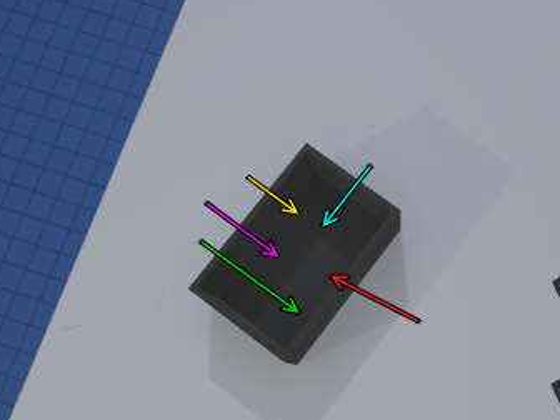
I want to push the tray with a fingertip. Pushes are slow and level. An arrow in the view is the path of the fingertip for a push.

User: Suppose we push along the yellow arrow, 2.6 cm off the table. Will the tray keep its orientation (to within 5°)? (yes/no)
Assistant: no
